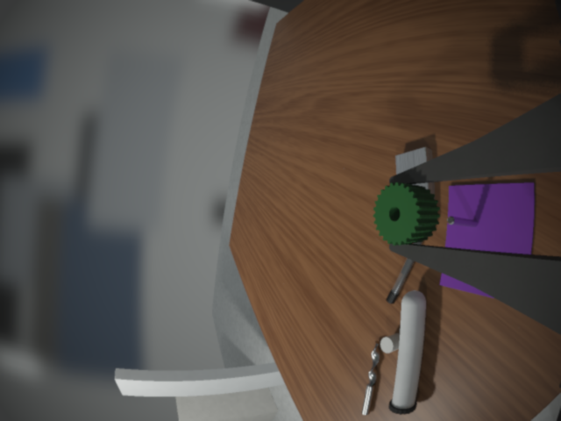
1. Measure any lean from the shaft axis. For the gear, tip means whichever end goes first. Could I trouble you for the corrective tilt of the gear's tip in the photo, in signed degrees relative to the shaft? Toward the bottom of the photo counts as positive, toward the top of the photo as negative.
+4°
